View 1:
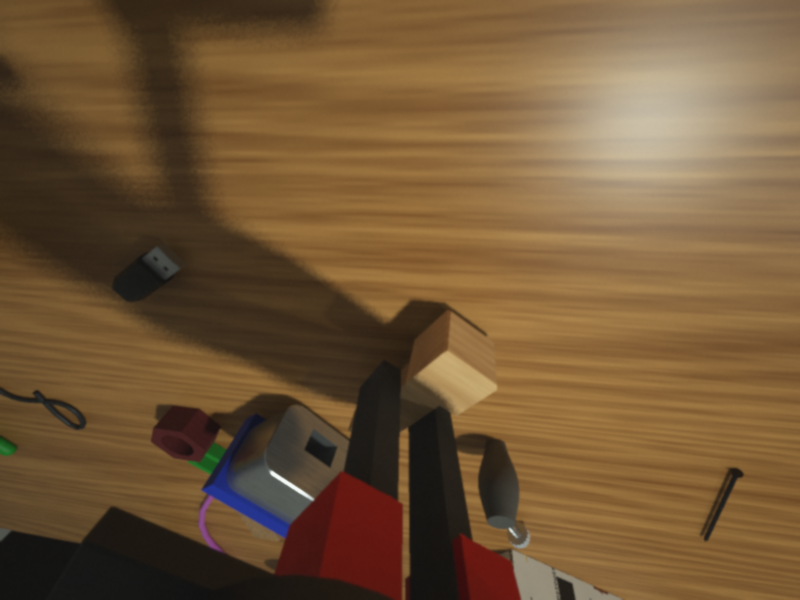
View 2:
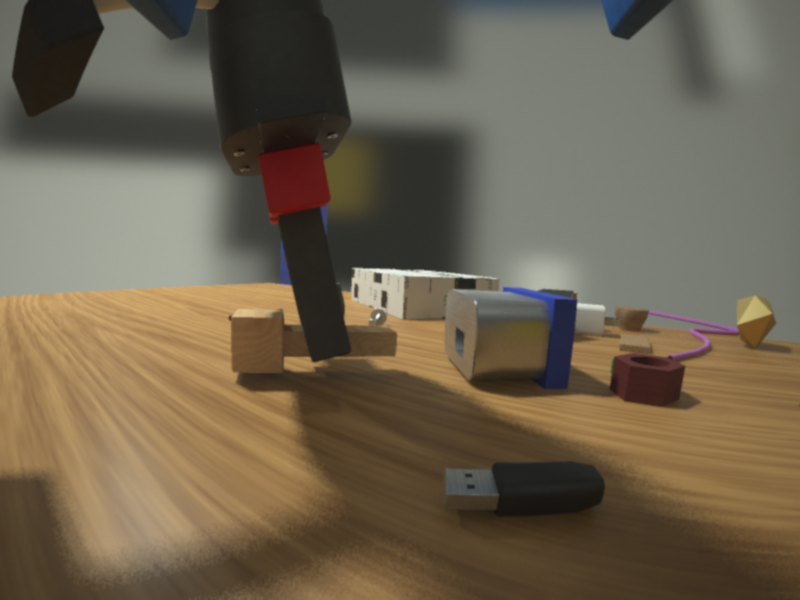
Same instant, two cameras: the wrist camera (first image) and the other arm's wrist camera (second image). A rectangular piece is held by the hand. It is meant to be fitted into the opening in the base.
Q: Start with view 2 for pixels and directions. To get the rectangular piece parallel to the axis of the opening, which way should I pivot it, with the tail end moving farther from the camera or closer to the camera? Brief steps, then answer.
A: If it were straight, the rectangular piece would be seen about 85° from end-on
It's seen about 73° from end-on
Its tail end leans 85 - 73 = 12° closer to the camera, so its tip points farther from the camera
So: Farther
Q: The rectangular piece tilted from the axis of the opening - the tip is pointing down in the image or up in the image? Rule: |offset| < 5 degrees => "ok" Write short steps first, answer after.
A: Tip at (392, 340)
50 mm back along its center line: (292, 340)
If it were straight, that would be at (293, 336)
The difference has a component of 3.3 px down in the image
At about 2.04 px/mm, that's 3.3 / 2.04 = 1.6 mm
Its tail end leans asin(1.6 / 50) = 2° that way, so its tip points up in the image
So: ok
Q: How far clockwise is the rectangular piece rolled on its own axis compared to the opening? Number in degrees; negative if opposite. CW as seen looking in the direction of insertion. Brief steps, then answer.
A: Across its tip, its midline runs from (391, 349) to (392, 330)
Matched to the opening, that would run from (391, 349) to (392, 330)
So it's rolled about 0°
So: 0
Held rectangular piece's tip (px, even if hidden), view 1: (365, 429)
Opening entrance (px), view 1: (321, 448)
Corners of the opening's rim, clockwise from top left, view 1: (313, 428), (337, 446), (330, 468), (304, 449)
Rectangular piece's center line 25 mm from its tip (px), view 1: (393, 407)
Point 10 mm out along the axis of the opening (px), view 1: (333, 443)
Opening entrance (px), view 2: (459, 341)
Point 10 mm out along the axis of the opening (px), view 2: (440, 341)
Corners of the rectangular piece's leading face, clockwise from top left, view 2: (388, 327), (397, 333), (396, 353), (387, 346)
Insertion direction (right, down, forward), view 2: [0.99, 0.04, 0.09]
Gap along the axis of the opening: 34.6 mm
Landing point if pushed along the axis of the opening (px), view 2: (459, 341)
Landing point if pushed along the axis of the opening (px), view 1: (321, 448)
